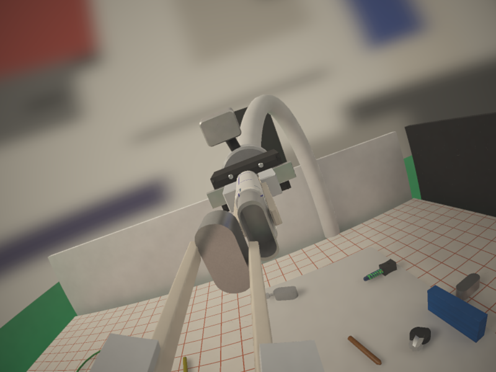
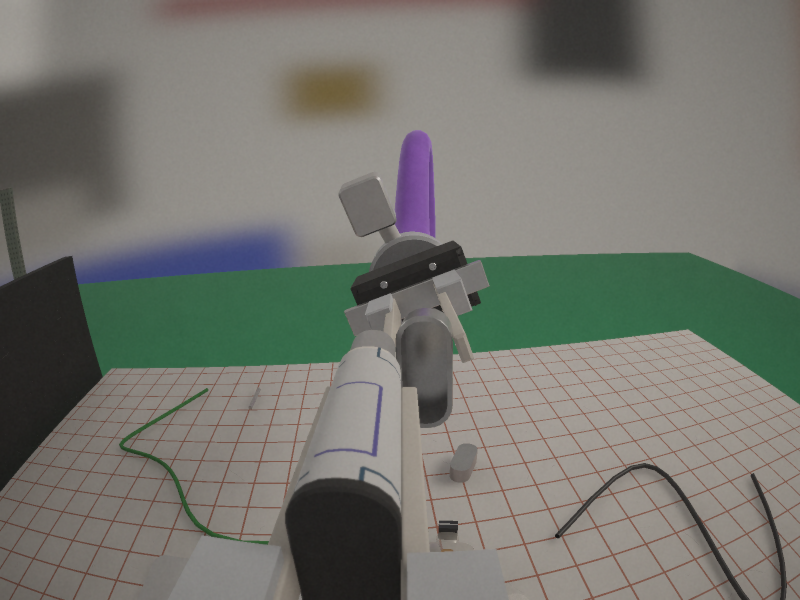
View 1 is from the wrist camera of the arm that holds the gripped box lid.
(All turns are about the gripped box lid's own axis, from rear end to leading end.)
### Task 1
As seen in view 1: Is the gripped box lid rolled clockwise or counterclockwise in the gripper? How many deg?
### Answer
counterclockwise, 19°
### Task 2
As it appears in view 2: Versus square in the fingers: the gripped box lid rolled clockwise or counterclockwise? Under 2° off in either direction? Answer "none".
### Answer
clockwise
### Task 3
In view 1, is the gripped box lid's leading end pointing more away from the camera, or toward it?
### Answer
away
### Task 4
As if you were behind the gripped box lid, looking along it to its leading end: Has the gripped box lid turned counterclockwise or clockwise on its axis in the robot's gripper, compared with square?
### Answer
counterclockwise
